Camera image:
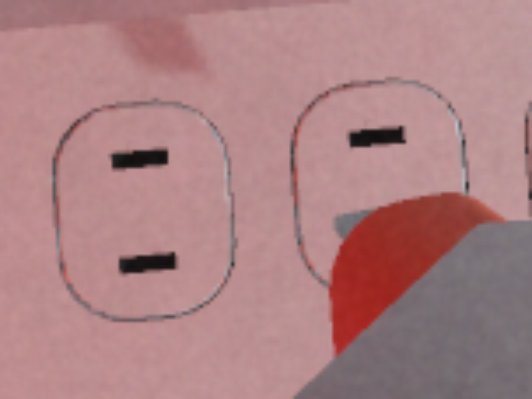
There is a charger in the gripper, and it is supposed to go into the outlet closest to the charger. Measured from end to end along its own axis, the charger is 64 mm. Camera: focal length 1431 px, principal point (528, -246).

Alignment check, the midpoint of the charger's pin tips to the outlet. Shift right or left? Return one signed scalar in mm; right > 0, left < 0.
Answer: -0.2

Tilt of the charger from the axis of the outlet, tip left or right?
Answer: Left

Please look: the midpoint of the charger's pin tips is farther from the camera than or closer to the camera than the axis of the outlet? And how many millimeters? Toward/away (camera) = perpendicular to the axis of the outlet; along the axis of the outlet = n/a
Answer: 0.0 mm
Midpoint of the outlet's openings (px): (380, 188)
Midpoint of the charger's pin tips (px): (368, 279)
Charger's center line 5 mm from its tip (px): (382, 295)
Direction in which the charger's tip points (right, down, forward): [-0.39, 0.02, 0.92]
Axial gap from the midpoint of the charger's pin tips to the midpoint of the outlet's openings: 30.6 mm
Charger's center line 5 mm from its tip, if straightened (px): (365, 297)
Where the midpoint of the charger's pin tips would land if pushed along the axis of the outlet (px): (382, 188)
